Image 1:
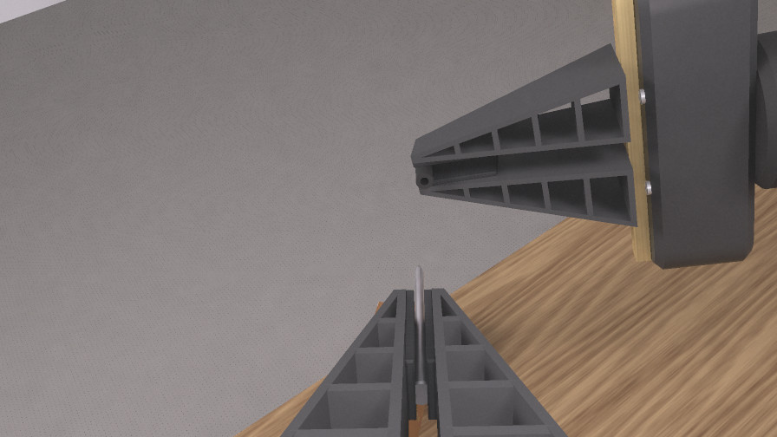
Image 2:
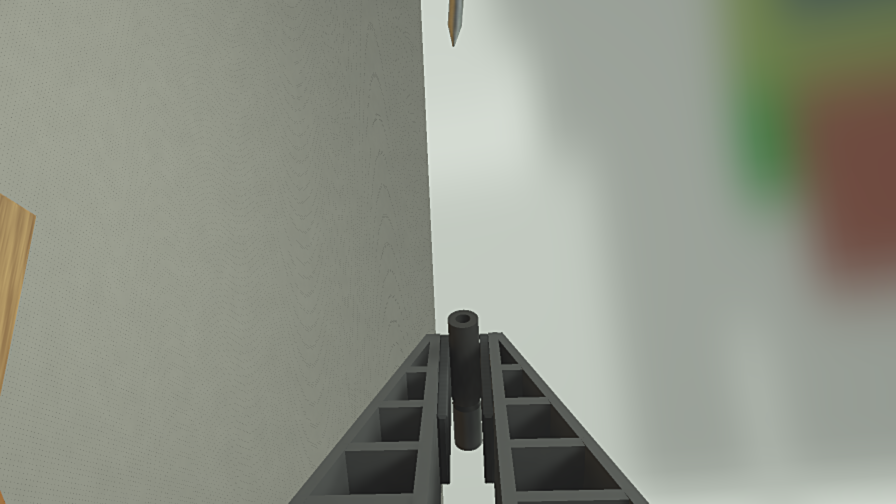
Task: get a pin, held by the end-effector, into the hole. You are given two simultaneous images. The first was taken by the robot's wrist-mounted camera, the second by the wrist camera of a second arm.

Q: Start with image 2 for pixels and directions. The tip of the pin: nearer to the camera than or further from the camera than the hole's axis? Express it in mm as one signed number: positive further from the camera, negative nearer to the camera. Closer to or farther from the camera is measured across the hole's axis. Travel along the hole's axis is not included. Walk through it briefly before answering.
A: Image 2: tip at [453, 46], hole at [462, 318]
Image 1: tip at [418, 265], hole at [424, 181]
Let g be the gap along the axis, d the offset away from image 2's camera, and s the offset to the right in image 2
s ≈ 0.4 mm
In image 2 it looks 46.3 mm out along the axis: 0.81 g + 0.58 d = 46.3
In image 1 it looks -2.4 mm across the axis (right is positive): -0.98 d - 0.2 s = -2.4
Solving: g = 55.5 mm, d = 2.4 mm
=> 2.4
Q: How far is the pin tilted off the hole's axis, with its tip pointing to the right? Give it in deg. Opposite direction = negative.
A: -6
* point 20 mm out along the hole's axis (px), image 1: [425, 207]
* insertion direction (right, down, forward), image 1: [0.03, -0.49, 0.87]
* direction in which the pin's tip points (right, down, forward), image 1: [0.03, -0.40, 0.92]
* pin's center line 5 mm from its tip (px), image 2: [455, 17]
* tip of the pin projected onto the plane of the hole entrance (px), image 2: [464, 311]
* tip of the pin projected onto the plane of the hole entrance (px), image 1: [417, 181]
